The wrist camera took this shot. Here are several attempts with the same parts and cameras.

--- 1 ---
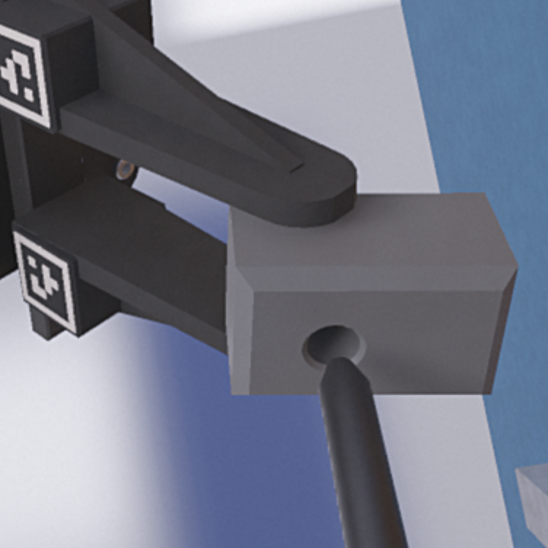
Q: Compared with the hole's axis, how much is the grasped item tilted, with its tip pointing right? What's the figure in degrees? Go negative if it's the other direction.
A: 0

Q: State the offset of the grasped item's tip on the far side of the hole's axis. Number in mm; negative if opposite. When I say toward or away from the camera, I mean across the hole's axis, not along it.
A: -1.6

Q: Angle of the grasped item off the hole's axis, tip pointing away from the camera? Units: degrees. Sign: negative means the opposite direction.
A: 0

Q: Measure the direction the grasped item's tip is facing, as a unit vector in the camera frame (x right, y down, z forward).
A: [0.02, -0.51, 0.86]

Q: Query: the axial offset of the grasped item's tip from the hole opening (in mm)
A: 4.9 mm

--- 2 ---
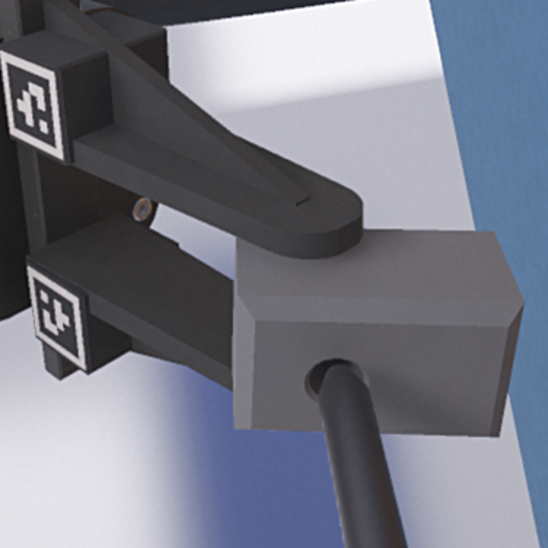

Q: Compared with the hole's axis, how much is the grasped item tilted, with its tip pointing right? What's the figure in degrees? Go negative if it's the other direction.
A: -2

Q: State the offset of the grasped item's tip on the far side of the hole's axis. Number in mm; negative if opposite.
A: -2.9

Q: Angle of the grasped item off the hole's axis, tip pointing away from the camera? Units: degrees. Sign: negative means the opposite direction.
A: -2

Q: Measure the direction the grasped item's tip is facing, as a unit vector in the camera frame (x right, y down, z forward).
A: [0.02, -0.47, 0.88]

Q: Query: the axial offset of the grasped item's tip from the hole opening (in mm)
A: 1.9 mm

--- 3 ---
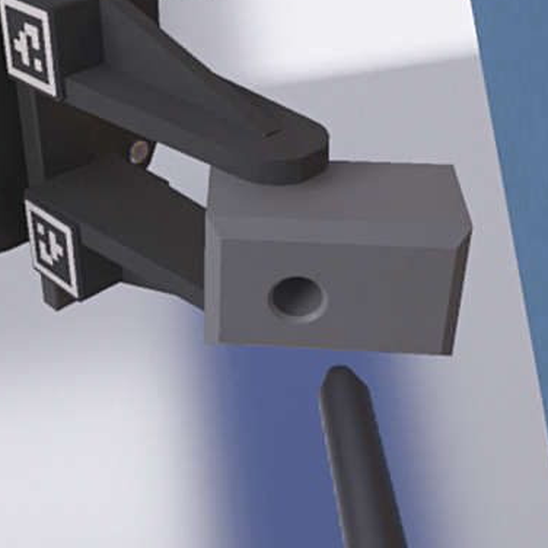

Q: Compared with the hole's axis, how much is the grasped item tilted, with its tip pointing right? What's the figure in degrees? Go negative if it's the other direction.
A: -5

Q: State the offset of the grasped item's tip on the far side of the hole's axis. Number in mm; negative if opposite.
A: +0.8

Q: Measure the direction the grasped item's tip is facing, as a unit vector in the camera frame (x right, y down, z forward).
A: [0.02, -0.47, 0.88]

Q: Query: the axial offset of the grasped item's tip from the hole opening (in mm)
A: 14.3 mm

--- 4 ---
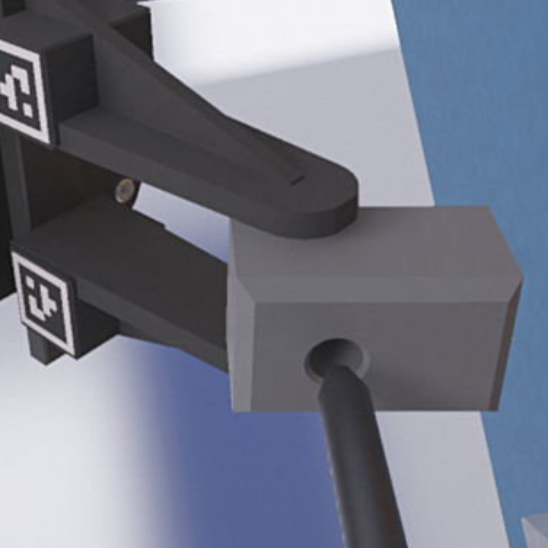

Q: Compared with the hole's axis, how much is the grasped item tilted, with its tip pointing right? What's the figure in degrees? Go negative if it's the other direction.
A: 0

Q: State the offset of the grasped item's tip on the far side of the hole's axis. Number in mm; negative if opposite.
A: 0.0

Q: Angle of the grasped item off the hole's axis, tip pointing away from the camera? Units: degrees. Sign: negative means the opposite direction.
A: 0

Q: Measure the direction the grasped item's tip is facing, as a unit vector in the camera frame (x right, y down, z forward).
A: [0.02, -0.47, 0.88]

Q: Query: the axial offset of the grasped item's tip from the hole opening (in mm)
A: 2.2 mm

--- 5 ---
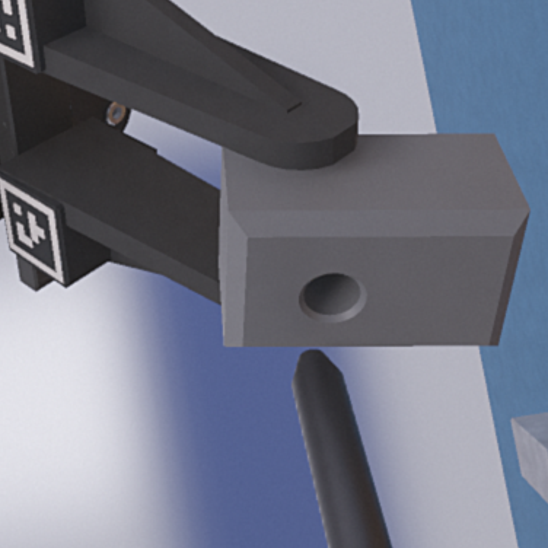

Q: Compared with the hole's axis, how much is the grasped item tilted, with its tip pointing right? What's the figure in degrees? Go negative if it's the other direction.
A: -4

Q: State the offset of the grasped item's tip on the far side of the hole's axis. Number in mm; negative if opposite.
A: +6.9

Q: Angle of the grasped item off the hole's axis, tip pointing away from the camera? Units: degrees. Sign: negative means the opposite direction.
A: -1

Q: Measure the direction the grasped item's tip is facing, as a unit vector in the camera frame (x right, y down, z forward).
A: [-0.06, -0.55, 0.83]

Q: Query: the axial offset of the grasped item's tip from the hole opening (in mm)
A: 2.8 mm
